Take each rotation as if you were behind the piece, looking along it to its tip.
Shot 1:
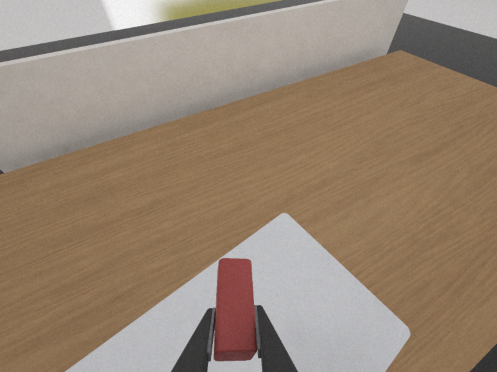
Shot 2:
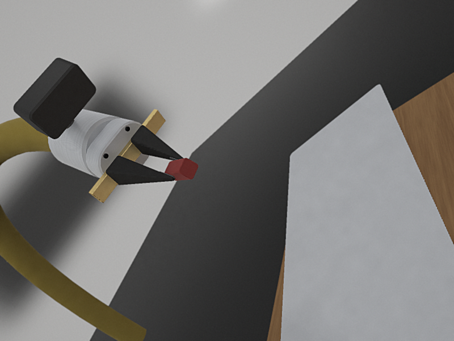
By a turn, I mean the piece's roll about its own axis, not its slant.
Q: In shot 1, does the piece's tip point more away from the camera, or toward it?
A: Away

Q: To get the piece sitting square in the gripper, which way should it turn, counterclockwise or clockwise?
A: Counterclockwise
